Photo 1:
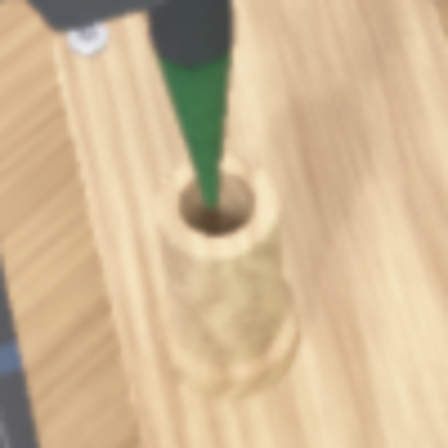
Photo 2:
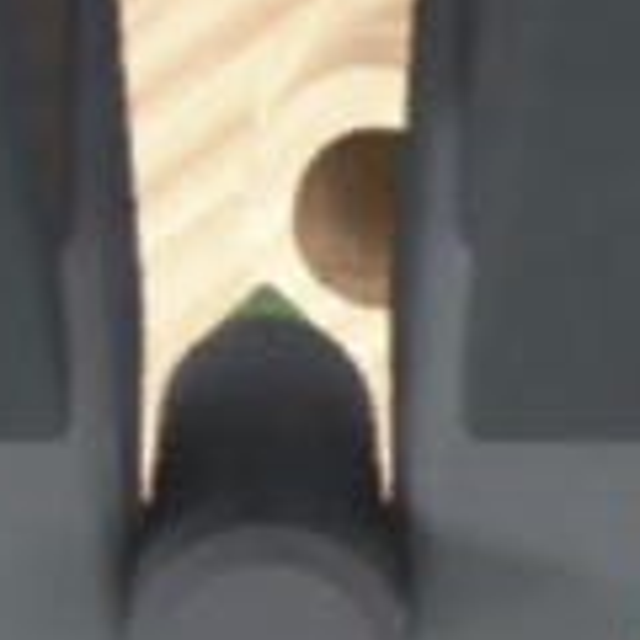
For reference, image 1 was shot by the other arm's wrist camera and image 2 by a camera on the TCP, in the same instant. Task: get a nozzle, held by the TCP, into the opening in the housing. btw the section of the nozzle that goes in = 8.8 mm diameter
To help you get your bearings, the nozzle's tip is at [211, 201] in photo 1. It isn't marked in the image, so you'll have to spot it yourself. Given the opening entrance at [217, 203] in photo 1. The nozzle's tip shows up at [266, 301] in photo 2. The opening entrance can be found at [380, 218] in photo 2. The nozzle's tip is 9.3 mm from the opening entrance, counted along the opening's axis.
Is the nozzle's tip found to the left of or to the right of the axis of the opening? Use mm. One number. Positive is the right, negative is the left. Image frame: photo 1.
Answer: -0.6
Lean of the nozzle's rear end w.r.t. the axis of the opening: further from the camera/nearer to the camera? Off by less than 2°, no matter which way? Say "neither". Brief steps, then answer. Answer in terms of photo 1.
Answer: Leading end at [211, 201]
30 mm back along its center line: [191, 23]
If it were straight, that would be at [197, 51]
The difference has a component of 29.1 px further from the camera
At about 7.83 px/mm, that's 29.1 / 7.83 = 3.7 mm
Its rear end leans asin(3.7 / 30) = 7° that way, so its leading end points nearer to the camera
=> further
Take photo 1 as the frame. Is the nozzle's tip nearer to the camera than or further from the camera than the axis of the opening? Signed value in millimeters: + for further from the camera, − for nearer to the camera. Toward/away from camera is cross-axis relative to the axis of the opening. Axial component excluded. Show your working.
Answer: Photo 1: leading end at [211, 201], opening at [217, 203]
Photo 2: leading end at [266, 301], opening at [380, 218]
Let g be the gap along the axis, d the offset away from photo 1's camera, and s the offset to the right in photo 1
s ≈ -0.6 mm
In photo 1 it looks 0.3 mm out along the axis: 0.52 g + 0.85 d = 0.3
In photo 2 it looks 5.5 mm out along the axis: 0.23 g - 0.69 d + 0.68 s = 5.5
Solving: g = 9.4 mm, d = -5.4 mm
=> -5.4
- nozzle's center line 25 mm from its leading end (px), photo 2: [266, 407]
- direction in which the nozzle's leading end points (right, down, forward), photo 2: [0.00, -0.42, 0.91]
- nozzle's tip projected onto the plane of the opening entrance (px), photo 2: [284, 255]
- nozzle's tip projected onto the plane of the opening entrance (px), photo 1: [215, 242]
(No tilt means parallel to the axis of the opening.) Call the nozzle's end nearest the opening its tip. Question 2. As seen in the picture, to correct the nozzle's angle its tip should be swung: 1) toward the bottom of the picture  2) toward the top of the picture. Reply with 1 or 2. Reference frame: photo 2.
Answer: 2
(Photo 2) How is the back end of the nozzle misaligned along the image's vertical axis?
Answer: Tilted up
